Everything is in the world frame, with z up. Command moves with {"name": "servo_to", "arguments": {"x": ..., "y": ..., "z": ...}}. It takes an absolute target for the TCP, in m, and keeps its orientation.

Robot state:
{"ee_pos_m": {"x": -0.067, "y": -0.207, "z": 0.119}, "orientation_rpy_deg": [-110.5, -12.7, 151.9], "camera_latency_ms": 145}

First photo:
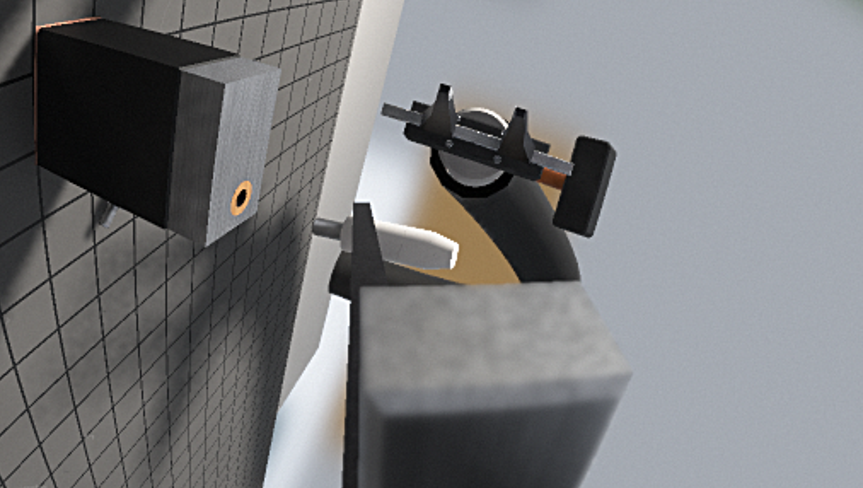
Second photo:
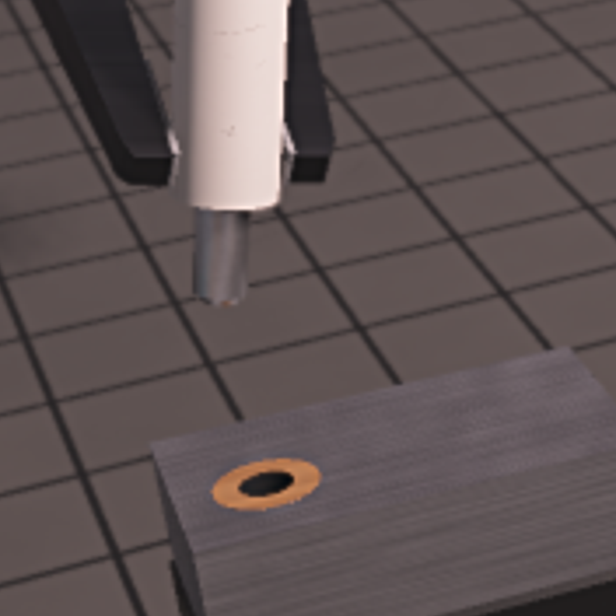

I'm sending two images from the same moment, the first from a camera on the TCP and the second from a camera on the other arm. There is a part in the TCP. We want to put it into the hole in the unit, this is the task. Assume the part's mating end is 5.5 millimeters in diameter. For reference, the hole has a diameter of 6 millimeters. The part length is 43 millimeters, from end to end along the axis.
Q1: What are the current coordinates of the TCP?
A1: {"x": -0.067, "y": -0.207, "z": 0.119}
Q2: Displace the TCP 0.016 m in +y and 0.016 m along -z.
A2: {"name": "servo_to", "arguments": {"x": -0.067, "y": -0.191, "z": 0.103}}
